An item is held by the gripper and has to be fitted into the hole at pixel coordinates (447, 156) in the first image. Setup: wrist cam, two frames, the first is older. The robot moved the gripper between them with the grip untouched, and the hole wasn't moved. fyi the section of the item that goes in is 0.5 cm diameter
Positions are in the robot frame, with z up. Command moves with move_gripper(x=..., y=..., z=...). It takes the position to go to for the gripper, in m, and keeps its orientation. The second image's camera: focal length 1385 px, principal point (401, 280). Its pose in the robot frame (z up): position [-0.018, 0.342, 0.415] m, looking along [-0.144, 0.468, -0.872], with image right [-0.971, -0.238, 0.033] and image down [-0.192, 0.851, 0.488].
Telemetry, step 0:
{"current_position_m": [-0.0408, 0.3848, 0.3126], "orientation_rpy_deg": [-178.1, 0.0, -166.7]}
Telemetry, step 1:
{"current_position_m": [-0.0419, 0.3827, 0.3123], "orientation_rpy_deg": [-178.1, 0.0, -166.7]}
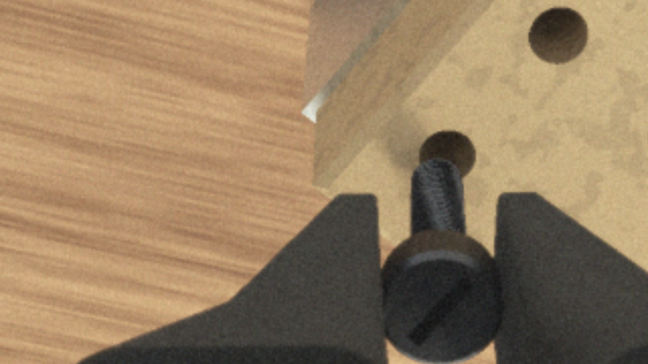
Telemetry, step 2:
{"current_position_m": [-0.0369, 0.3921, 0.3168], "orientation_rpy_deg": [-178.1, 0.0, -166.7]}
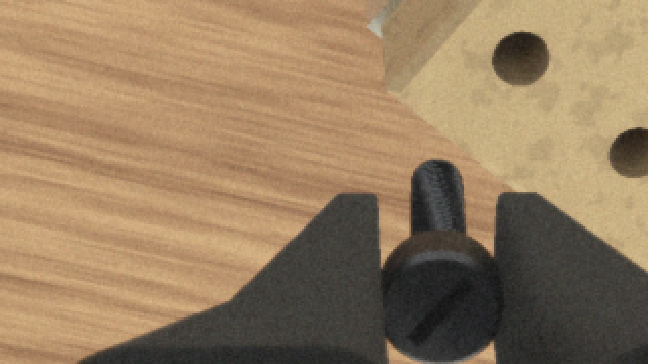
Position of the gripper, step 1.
[-0.0419, 0.3827, 0.3123]
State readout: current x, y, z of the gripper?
[-0.0369, 0.3921, 0.3168]
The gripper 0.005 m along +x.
move_gripper(x=-0.0319, y=0.3921, z=0.3168)
